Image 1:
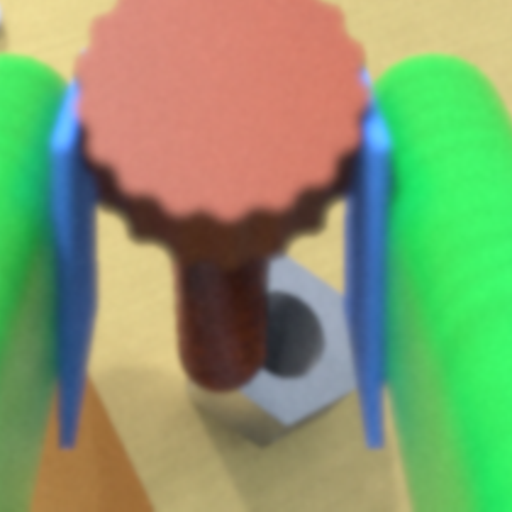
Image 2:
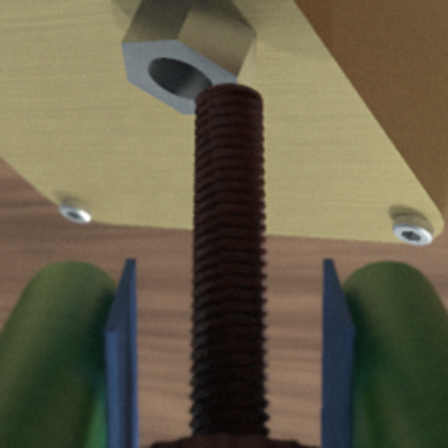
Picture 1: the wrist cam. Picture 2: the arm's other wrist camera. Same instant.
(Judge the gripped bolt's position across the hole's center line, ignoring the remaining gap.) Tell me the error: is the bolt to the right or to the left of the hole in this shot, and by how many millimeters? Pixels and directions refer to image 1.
To the left, 7.1 millimeters

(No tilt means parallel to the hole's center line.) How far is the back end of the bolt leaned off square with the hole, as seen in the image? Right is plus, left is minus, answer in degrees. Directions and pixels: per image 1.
-20°

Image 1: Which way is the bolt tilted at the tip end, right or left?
Right

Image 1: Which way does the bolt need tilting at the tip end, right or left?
Left

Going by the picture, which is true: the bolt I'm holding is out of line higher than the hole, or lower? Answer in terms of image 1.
lower

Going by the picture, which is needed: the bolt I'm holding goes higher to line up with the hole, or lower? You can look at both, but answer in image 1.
higher

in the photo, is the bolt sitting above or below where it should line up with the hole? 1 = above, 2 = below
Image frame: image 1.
2
